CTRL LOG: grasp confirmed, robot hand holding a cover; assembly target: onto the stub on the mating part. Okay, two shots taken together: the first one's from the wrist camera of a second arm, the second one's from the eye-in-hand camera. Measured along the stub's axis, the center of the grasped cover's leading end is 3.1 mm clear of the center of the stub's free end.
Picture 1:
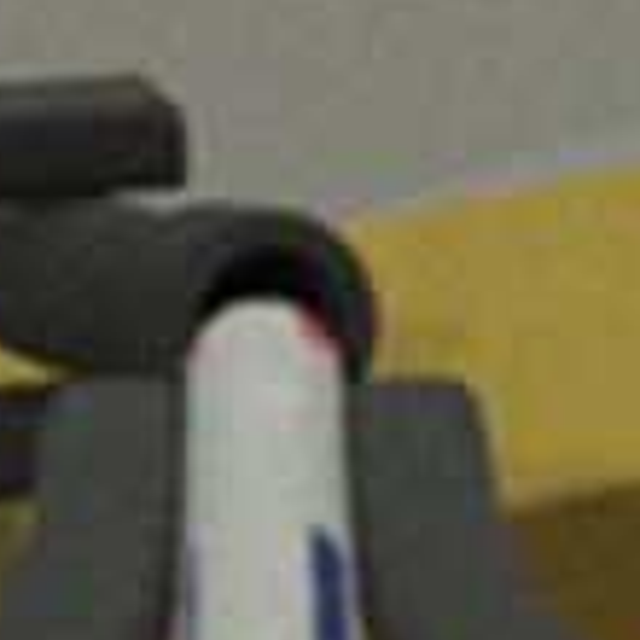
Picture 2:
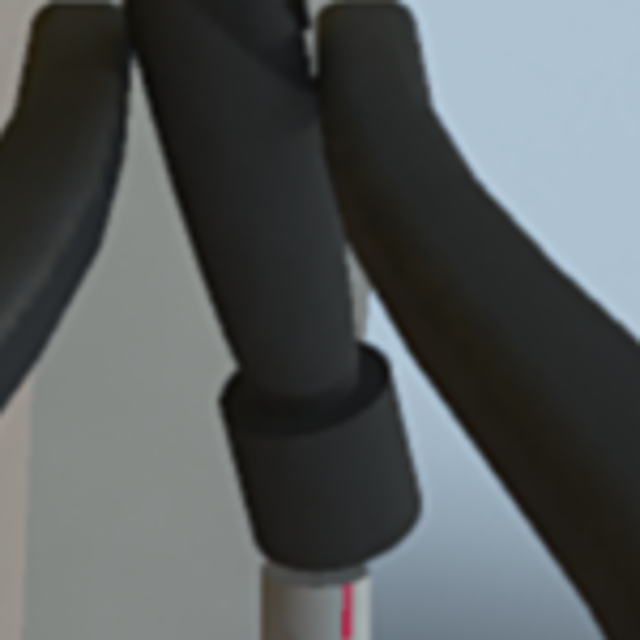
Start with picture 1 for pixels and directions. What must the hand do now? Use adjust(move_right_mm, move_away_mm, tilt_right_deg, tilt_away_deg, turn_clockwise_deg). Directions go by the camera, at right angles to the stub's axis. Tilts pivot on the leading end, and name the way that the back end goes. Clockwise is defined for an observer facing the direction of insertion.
adjust(-0.5, 1.5, 17, -13, 0)
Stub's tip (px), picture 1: x=263, y=375
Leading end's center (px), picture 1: x=271, y=325
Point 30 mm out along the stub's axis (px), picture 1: x=260, y=204
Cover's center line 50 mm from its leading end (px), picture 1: x=21, y=273
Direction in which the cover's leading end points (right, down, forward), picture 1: [0.30, 0.02, -0.95]
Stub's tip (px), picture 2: x=314, y=570
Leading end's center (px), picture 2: x=338, y=521
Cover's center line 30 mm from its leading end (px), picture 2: x=238, y=118
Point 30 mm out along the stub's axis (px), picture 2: x=317, y=111
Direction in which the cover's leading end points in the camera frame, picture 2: [0.21, 0.91, 0.36]
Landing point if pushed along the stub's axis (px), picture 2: x=338, y=568
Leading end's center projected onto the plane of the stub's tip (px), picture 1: x=272, y=344
